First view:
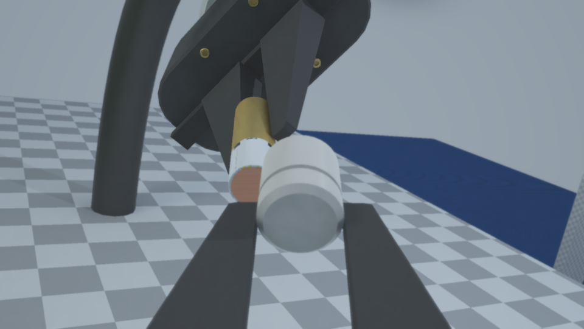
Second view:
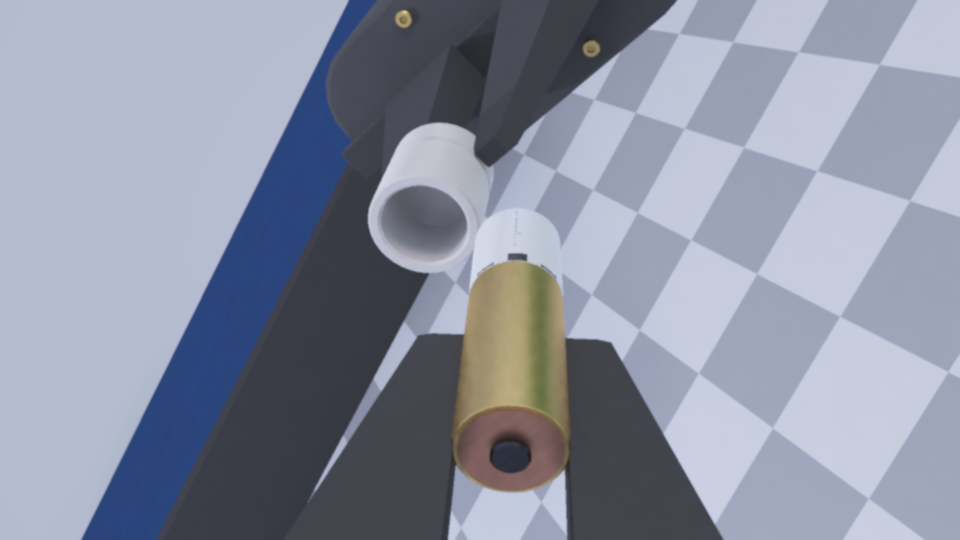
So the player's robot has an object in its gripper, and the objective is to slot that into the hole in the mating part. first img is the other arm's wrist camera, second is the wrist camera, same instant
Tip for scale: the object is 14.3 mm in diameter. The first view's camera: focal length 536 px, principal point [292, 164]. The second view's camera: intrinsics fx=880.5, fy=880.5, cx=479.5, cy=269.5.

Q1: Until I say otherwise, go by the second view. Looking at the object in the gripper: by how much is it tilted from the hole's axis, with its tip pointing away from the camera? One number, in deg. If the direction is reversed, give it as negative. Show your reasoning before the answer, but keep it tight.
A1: Tip at [517, 245]
50 mm back along its center line: [510, 452]
If it were straight, that would be at [481, 459]
The difference has a component of 13.3 px towards the camera
At about 6.06 px/mm, that's 13.3 / 6.06 = 2.2 mm
Its rear end leans asin(2.2 / 50) = 3° that way, so its tip points away from the camera
Final answer: 3

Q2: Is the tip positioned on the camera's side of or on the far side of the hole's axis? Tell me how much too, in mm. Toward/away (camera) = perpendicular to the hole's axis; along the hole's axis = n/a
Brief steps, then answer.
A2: The second view: tip at [517, 245], hole at [423, 226]
The first view: tip at [253, 186], hole at [300, 168]
Let g be the gap along the axis, d the offset away from the second view's camera, and s the offset to the right in the second view
s ≈ 16.5 mm
In the second view it looks -2.3 mm out along the axis: 0.53 g + 0.85 d - 0.08 s = -2.3
In the first view it looks -5.5 mm out along the axis: 0.53 g - 0.46 d - 0.71 s = -5.5
Solving: g = 7.0 mm, d = -5.5 mm
Final answer: camera's side, 5.5 mm

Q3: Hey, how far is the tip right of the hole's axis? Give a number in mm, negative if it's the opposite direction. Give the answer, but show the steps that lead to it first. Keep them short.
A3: Tip at [517, 245], hole at [423, 226]
Gap along the axis ≈ 7.2 mm
Pushed straight in, it lands at [521, 223]
Its miss has a component of 93.8 px right
Scale that way ≈ 5.68 px/mm
Offset = 93.8 / 5.68 = 16.5 mm
Final answer: 16.5
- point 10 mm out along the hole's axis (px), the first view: [300, 149]
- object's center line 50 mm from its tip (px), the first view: [254, 114]
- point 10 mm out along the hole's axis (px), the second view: [413, 255]
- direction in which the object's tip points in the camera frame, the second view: [0.05, -0.52, 0.85]
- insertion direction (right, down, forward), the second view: [0.12, -0.54, 0.83]
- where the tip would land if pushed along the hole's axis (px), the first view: [251, 201]

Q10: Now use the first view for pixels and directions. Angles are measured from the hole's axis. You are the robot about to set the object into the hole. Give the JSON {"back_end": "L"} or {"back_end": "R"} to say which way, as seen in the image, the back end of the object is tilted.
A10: {"back_end": "L"}

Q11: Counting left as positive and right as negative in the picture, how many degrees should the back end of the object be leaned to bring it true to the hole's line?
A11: -4°

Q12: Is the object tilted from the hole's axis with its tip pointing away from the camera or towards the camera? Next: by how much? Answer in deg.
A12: towards, 2°

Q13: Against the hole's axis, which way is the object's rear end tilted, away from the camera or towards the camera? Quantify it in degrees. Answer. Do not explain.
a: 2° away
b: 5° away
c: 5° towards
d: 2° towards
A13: a

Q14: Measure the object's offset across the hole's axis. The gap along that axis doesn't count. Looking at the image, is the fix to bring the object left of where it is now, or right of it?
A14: The fix is to bring it right.
